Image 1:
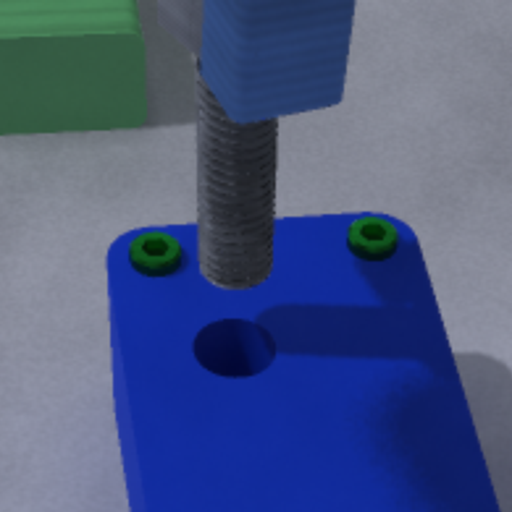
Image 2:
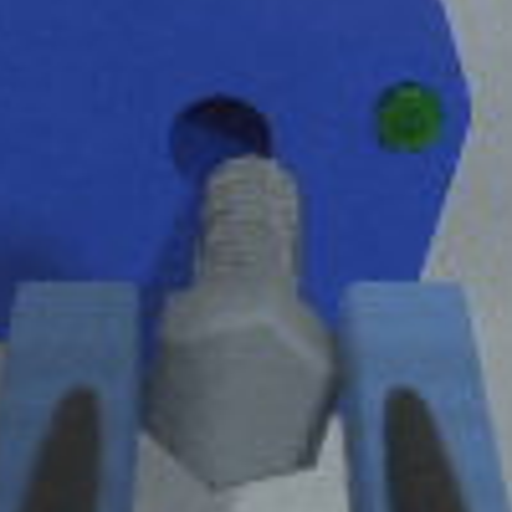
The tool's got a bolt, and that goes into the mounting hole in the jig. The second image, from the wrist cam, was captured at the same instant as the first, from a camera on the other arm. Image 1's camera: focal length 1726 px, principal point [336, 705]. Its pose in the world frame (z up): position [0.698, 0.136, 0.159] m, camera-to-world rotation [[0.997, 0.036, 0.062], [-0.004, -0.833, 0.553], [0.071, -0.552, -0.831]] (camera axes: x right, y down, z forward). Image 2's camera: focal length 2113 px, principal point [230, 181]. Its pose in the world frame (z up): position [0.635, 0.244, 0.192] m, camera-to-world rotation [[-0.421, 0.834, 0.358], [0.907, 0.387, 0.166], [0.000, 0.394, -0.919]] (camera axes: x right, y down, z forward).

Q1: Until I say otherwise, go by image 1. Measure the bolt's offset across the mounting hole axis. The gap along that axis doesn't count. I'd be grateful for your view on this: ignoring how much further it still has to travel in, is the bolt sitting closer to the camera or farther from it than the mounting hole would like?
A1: farther

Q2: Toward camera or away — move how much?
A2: 2.8 mm toward the camera.

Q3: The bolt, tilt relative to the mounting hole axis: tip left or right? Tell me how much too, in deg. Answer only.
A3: right, 1 degree

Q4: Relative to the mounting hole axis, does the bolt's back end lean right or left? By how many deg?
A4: left, 1 degree

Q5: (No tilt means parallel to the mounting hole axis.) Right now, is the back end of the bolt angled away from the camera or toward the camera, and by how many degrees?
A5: Toward the camera, 2 degrees

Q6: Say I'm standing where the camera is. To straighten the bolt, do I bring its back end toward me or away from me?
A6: Away
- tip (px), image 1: [235, 265]
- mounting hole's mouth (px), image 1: [234, 347]
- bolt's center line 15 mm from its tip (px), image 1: [236, 152]
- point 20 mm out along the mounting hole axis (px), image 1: [239, 202]
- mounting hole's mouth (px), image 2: [220, 144]
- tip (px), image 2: [251, 199]
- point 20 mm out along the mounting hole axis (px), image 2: [219, 242]
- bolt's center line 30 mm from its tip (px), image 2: [241, 360]
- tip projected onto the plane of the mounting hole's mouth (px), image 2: [250, 155]
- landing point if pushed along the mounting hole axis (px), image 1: [233, 329]

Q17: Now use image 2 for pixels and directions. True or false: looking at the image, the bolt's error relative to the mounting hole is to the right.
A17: True

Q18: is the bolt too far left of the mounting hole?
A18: no
